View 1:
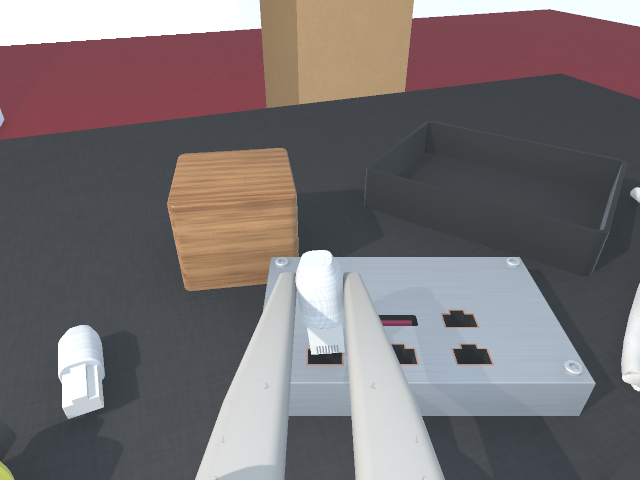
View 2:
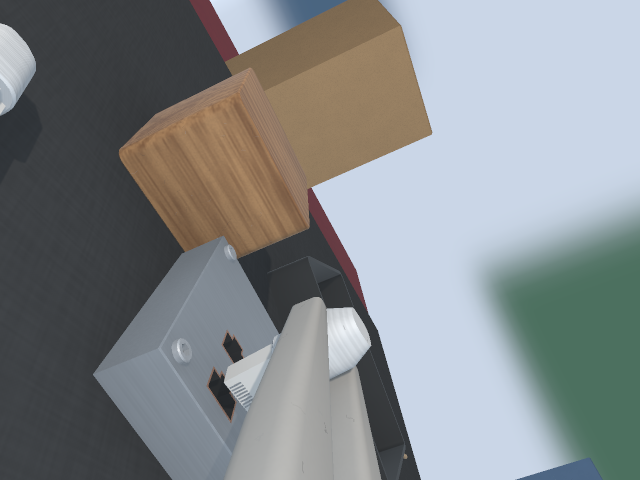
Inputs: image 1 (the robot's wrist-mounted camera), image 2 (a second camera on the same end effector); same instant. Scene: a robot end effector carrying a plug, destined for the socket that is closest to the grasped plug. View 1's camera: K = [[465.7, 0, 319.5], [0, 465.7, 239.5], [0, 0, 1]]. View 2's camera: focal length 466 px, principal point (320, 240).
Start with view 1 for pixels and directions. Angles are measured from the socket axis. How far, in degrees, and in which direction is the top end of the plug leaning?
6° to the left

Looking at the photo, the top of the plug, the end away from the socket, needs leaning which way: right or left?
right

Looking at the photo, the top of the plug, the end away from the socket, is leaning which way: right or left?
left

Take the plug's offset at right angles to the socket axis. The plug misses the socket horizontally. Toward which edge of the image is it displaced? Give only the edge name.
right

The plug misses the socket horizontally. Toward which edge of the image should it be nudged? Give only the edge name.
left

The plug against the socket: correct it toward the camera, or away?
toward the camera

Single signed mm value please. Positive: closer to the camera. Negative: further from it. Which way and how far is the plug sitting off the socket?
-1

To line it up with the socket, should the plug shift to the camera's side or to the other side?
the camera's side

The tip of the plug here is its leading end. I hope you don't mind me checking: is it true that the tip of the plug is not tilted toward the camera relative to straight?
No
